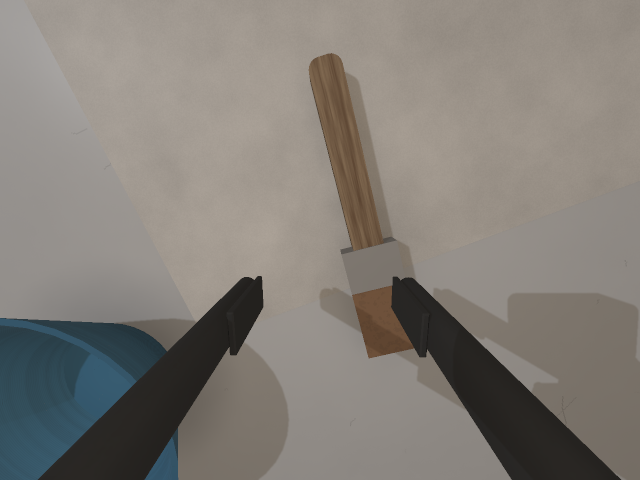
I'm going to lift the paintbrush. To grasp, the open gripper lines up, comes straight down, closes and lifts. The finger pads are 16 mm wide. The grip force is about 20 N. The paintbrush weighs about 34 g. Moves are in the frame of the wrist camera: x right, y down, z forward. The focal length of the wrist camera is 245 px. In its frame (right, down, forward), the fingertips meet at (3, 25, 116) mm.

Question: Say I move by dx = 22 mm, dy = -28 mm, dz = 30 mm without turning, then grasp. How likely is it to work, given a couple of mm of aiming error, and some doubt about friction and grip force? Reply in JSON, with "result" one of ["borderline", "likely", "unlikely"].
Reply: {"result": "likely"}
